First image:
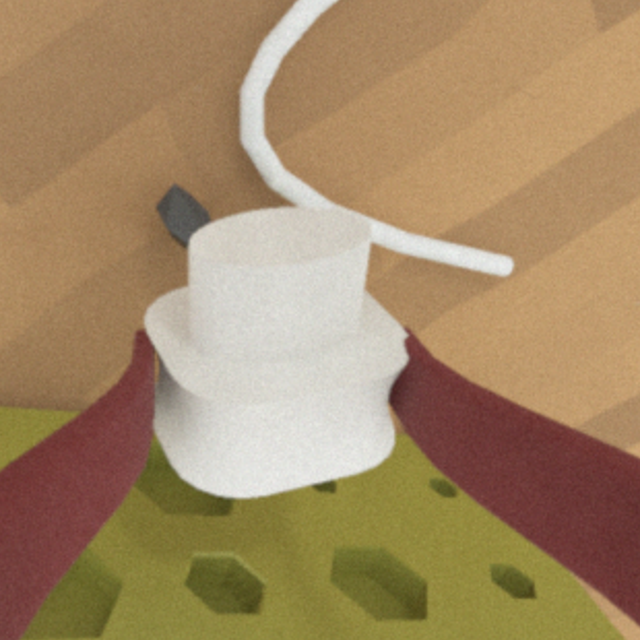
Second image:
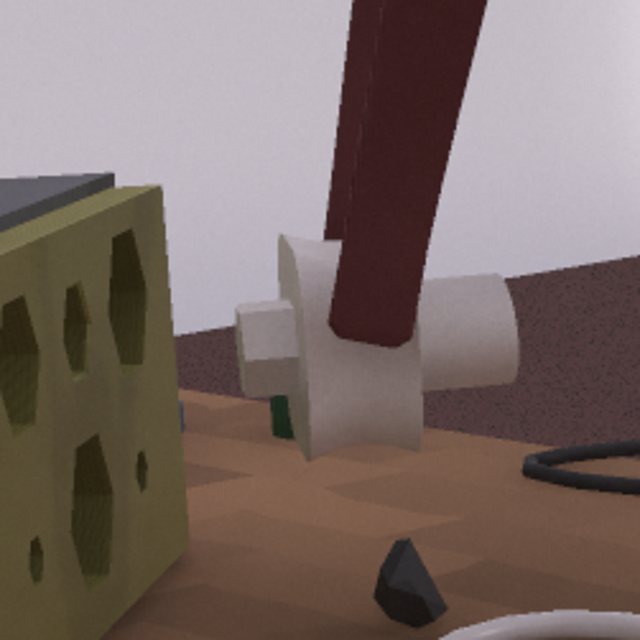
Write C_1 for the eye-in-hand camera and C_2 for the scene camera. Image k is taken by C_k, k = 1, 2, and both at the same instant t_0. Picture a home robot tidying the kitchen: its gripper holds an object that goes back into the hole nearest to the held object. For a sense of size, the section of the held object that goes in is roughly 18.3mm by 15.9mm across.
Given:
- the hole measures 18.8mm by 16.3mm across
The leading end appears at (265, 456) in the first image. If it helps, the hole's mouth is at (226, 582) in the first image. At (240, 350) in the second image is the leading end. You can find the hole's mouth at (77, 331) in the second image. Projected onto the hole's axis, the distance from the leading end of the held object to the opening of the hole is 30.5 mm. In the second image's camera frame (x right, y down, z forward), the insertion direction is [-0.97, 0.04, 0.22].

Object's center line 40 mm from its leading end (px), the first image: (278, 280)
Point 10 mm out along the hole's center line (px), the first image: (240, 548)
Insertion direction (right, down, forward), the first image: [-0.27, 0.81, 0.52]
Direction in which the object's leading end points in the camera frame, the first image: [0.01, 0.80, 0.60]
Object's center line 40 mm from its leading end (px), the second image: (456, 332)
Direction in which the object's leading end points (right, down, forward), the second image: [-0.99, 0.09, -0.06]
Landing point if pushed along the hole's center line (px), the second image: (79, 357)
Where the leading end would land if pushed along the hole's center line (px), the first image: (219, 565)
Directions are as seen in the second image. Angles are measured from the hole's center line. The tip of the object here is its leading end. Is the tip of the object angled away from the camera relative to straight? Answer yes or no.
no
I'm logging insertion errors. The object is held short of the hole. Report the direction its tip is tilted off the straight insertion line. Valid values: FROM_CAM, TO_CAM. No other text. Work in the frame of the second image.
TO_CAM
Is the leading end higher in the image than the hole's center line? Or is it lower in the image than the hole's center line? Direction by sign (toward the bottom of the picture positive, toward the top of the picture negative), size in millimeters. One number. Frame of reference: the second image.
5
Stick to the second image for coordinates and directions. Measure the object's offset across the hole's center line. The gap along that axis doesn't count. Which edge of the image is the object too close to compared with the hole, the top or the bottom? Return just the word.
bottom
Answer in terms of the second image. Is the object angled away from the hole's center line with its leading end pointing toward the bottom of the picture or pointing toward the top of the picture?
Down
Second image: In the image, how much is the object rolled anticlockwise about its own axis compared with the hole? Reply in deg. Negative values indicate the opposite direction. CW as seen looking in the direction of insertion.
3.4
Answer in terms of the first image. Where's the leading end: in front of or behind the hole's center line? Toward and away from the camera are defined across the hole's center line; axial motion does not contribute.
Behind
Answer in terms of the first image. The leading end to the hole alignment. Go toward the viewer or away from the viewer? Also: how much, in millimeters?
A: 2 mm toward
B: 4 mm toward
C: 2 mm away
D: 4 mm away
B
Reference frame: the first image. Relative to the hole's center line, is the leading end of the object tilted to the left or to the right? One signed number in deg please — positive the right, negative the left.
13.7
